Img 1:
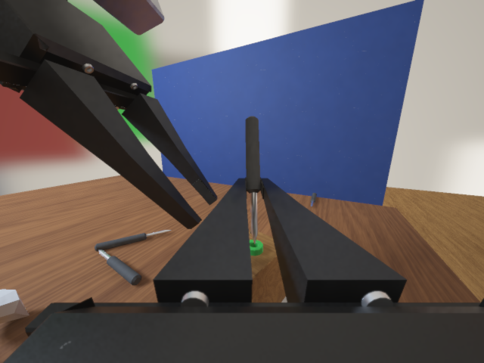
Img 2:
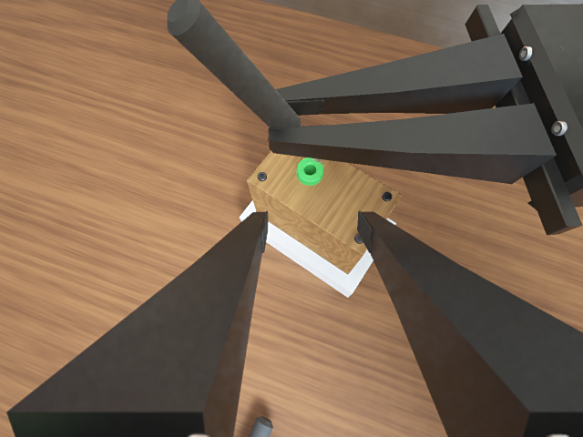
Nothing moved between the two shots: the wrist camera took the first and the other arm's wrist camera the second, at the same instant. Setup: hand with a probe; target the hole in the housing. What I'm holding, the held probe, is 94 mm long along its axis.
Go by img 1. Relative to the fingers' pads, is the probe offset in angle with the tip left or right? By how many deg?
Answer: 1 deg right
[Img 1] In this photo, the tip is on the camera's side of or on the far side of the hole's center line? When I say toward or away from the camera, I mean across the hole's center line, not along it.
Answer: Camera's side
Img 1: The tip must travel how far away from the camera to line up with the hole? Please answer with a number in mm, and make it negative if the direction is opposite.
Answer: +6.1
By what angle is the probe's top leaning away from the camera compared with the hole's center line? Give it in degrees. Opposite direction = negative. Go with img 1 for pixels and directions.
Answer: +26
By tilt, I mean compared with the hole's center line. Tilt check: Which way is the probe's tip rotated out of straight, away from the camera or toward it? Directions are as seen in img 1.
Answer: The tip is rotated 26° toward the camera.
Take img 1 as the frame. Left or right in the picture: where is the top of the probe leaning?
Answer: Left
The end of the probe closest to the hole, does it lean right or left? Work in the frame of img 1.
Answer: It leans right.
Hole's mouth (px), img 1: (254, 244)
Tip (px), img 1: (254, 243)
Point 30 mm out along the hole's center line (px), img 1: (254, 204)
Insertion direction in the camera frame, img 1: [0.00, 0.97, 0.24]
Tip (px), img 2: (323, 163)
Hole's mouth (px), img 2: (310, 169)
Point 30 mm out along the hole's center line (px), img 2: (313, 133)
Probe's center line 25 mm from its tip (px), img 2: (301, 139)
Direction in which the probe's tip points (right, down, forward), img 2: [0.44, 0.24, 0.86]
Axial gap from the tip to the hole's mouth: 4.5 mm
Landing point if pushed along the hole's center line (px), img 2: (322, 167)
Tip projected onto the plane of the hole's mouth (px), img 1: (254, 249)
